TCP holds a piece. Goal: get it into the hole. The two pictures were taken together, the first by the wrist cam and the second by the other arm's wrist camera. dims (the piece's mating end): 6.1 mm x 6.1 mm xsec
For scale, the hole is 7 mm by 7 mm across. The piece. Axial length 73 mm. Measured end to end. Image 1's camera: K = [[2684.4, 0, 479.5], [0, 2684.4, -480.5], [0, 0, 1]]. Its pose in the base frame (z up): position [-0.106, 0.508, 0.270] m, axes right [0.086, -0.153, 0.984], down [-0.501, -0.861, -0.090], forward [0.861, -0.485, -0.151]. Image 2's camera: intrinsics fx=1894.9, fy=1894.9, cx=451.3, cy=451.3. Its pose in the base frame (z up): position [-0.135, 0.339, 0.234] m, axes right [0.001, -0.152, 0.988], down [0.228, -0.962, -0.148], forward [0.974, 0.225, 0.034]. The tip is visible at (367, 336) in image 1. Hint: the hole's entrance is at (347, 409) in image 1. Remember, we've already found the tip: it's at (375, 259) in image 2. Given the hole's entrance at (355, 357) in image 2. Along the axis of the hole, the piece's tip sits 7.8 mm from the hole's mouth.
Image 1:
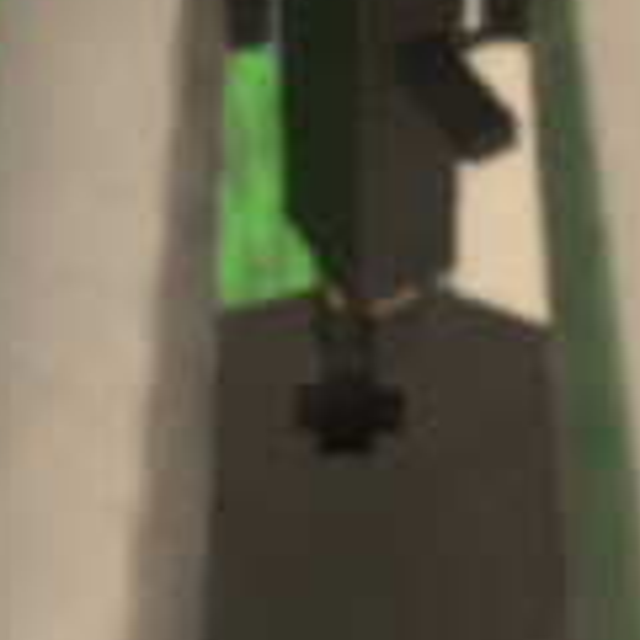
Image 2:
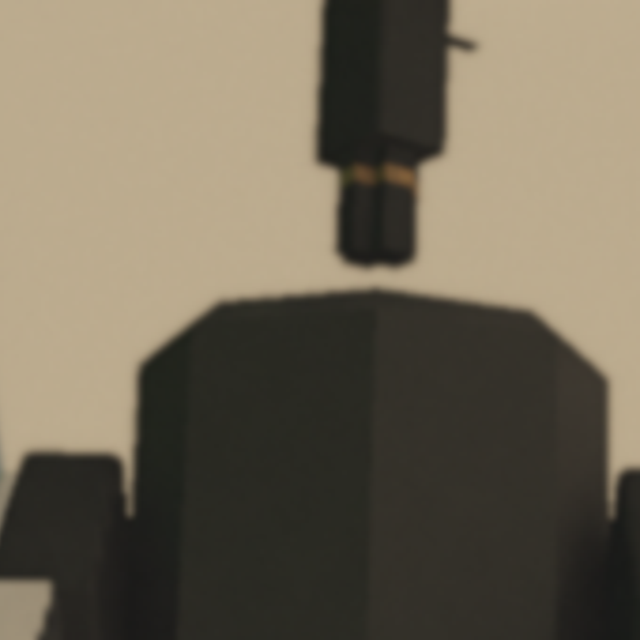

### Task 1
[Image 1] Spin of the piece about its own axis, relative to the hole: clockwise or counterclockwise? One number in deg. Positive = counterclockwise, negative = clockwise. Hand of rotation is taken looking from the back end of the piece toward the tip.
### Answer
34
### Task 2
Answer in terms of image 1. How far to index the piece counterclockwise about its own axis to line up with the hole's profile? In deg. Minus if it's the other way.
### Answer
-34
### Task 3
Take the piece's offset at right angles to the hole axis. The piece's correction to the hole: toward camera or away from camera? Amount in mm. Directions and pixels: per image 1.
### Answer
Away from camera, 1.1 mm.
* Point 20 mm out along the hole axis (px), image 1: (343, 177)
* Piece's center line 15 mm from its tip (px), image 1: (368, 155)
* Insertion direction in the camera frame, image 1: [-0.01, 0.85, 0.53]
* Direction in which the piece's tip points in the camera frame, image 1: [-0.03, 0.85, 0.53]
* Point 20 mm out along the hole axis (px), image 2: (362, 117)
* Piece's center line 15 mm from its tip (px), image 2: (382, 81)
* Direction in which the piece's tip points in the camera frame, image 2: [-0.03, 0.98, -0.20]
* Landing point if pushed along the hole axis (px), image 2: (372, 354)
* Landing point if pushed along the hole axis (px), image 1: (368, 423)
